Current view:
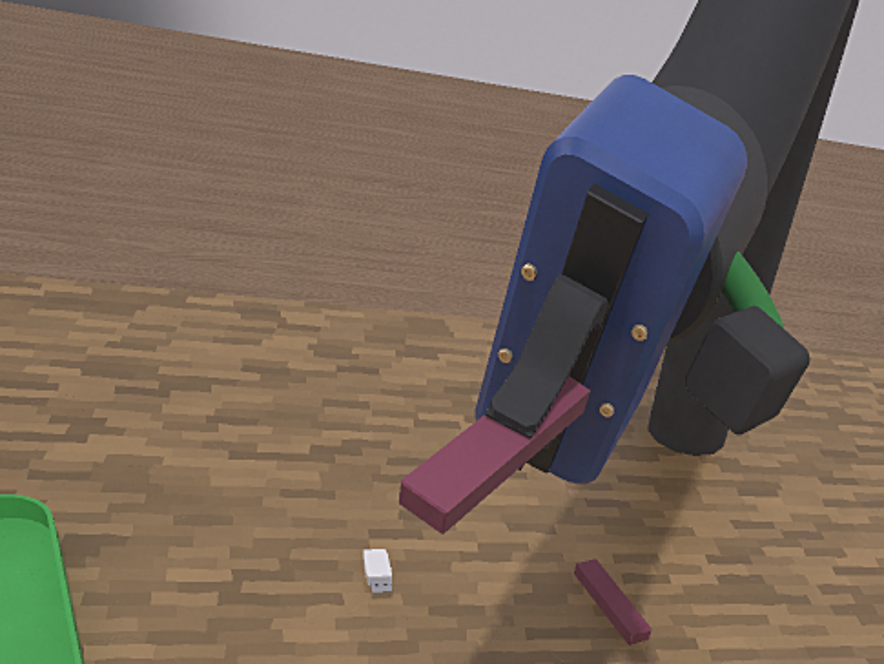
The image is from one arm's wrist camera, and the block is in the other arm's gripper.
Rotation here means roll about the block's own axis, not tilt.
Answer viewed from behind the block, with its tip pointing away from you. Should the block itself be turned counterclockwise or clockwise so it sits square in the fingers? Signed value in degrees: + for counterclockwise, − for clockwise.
2
